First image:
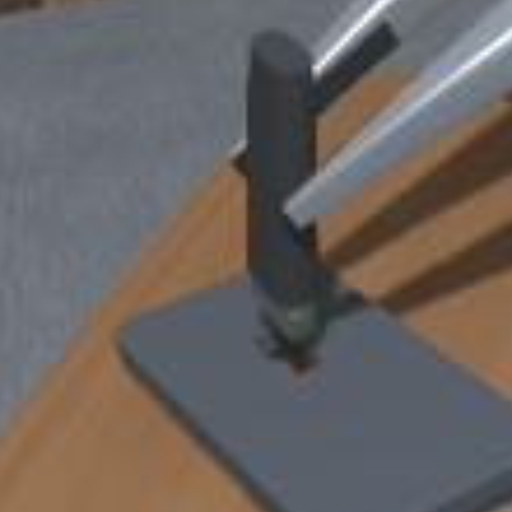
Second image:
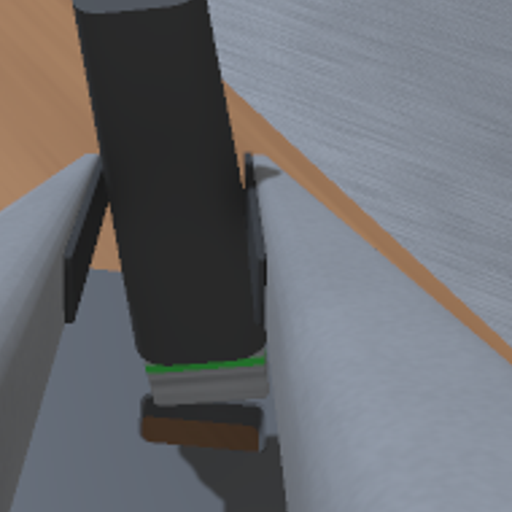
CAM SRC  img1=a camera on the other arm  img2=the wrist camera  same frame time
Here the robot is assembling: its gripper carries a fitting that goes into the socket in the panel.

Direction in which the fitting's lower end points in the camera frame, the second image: [0.11, 0.76, 0.64]
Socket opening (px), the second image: [204, 422]
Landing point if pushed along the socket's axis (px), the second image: [202, 422]
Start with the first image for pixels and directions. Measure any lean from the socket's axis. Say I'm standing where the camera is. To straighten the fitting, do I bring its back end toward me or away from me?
Away
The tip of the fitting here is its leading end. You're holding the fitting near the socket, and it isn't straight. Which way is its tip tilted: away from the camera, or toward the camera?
away
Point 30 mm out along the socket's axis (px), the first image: [272, 225]
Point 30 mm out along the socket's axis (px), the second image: [238, 296]
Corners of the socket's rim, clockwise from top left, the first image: [249, 337], [279, 325], [324, 361], [293, 375]
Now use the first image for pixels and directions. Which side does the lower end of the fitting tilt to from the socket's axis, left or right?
Left
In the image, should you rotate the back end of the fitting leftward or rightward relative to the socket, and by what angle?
Leftward, 3°
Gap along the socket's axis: 9.2 mm
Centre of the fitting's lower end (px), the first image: [282, 313]
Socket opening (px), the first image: [286, 349]
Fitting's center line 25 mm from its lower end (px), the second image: [188, 264]
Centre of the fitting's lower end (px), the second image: [212, 386]
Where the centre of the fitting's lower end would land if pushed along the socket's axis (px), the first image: [286, 350]
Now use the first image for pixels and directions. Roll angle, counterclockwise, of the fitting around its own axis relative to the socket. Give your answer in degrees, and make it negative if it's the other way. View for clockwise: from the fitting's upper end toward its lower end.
0
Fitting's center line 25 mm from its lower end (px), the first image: [281, 227]
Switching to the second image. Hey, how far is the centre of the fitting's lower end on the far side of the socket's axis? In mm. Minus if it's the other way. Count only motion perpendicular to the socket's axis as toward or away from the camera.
-0.1
